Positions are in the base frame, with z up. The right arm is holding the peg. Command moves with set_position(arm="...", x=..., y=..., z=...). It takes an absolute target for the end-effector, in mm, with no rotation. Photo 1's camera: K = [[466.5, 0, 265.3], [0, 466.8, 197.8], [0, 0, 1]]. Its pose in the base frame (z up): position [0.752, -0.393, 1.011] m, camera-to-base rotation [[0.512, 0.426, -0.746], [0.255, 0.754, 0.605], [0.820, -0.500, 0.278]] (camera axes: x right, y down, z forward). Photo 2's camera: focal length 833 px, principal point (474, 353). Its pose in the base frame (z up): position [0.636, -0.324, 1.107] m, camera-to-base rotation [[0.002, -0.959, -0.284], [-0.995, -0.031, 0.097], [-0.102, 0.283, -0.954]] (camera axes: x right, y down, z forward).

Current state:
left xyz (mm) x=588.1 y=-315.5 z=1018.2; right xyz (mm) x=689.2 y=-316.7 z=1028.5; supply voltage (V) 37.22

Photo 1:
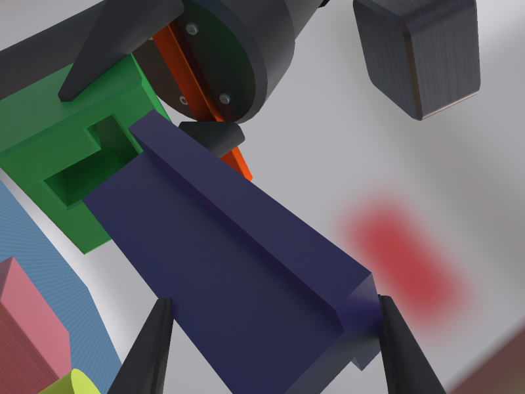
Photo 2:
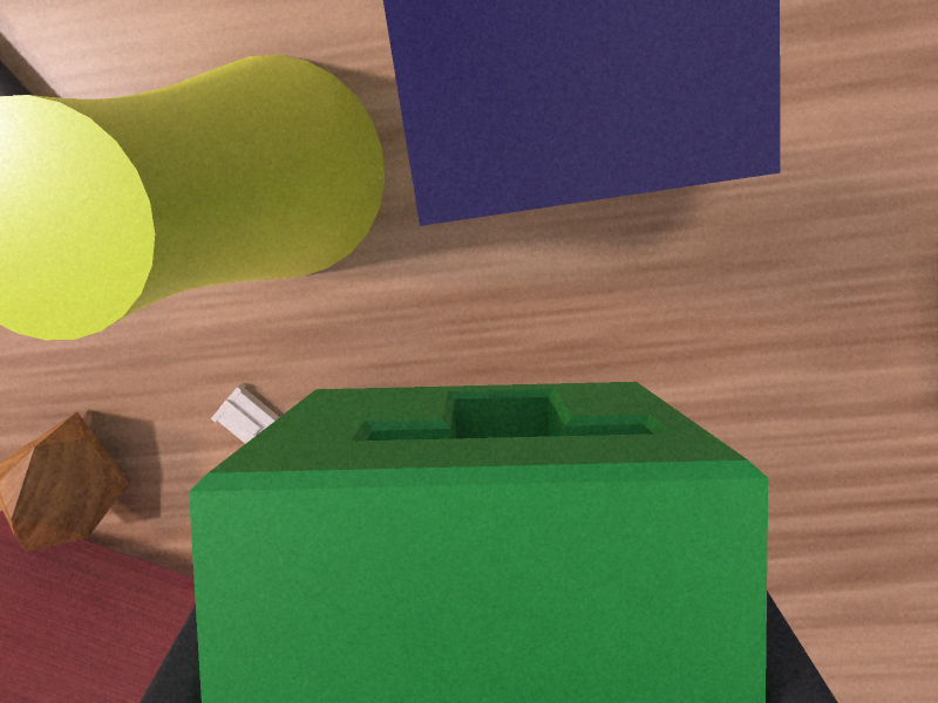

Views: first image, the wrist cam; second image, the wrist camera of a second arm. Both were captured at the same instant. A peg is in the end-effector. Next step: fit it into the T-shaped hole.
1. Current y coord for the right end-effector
-316.7 mm
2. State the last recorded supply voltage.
37.22 V
